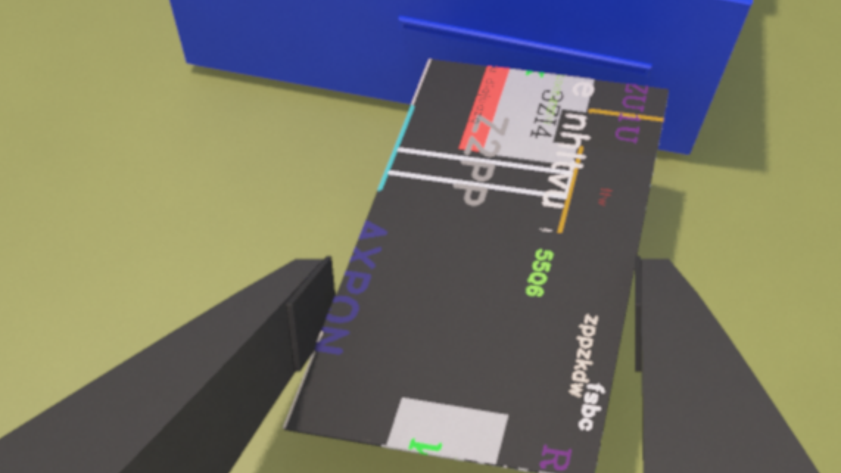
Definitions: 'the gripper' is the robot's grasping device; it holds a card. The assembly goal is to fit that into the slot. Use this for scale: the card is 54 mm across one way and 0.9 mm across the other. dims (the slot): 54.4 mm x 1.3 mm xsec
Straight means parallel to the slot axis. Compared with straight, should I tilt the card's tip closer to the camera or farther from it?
Farther from the camera.
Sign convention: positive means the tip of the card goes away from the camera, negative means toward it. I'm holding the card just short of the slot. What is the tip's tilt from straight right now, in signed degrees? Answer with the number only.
-3
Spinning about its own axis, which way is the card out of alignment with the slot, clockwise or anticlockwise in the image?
It's out anticlockwise.
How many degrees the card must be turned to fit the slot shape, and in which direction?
12° clockwise
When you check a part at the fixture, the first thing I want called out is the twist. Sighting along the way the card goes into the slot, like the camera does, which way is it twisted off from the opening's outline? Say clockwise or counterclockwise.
counterclockwise
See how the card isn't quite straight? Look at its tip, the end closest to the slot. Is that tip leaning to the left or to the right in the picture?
Right
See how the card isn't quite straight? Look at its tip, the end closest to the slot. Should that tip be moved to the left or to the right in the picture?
Left
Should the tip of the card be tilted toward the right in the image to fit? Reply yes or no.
no
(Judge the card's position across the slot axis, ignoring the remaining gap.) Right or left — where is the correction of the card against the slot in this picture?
Left
